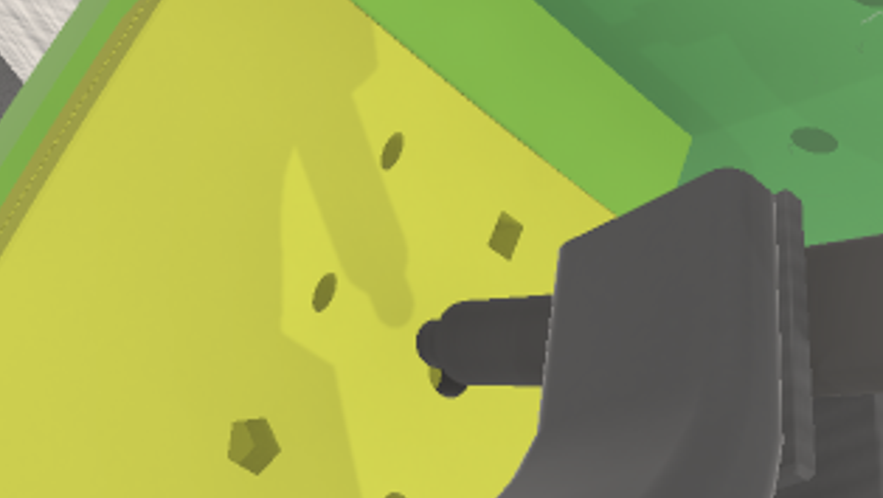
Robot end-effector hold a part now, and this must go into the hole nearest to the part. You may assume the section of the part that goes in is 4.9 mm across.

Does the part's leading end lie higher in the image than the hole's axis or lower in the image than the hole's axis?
Higher
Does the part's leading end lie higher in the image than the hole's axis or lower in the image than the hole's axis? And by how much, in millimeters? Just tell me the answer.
Higher, 3.0 mm
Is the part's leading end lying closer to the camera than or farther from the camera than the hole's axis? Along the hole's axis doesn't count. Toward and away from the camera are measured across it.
Closer
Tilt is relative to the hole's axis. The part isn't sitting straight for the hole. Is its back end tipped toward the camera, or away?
Toward
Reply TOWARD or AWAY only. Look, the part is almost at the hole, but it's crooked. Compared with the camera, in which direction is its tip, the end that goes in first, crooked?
AWAY
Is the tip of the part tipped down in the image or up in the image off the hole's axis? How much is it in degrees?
0 degrees
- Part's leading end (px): [435, 343]
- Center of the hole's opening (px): [449, 373]
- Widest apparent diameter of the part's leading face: 49 px
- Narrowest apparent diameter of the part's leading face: 42 px
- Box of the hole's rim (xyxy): [428, 348, 470, 397]
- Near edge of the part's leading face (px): [414, 343]
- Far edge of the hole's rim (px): [470, 372]
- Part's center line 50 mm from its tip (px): [847, 317]
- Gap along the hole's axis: 4.5 mm
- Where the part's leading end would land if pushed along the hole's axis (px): [409, 343]
